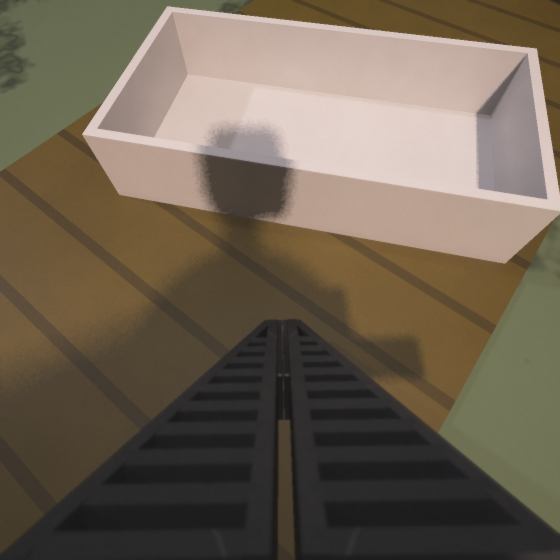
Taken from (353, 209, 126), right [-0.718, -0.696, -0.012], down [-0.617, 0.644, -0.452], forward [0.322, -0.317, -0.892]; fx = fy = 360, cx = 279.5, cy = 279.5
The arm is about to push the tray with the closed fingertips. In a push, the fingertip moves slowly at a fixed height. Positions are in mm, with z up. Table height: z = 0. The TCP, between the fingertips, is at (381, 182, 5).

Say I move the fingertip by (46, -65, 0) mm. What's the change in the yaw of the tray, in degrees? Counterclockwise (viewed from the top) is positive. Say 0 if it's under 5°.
0
